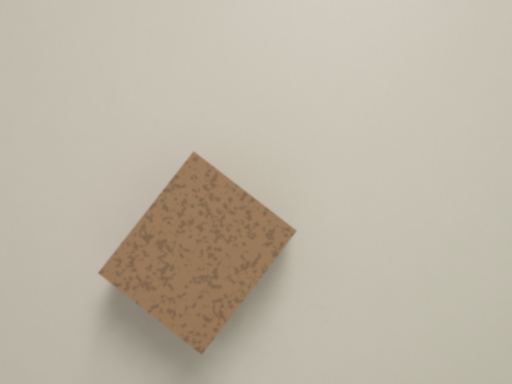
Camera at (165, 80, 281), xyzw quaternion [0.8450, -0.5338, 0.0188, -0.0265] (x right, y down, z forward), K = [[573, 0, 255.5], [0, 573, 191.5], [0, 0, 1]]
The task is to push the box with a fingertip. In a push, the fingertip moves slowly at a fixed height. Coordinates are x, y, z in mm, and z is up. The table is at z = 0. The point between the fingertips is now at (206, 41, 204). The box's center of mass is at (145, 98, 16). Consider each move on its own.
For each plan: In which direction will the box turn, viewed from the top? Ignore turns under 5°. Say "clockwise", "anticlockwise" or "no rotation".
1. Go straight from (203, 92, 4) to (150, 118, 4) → anticlockwise
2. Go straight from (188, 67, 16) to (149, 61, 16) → clockwise
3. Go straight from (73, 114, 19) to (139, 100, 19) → no rotation
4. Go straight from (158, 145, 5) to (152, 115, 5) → no rotation
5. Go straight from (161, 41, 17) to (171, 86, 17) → anticlockwise
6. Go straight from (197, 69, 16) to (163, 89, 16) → no rotation
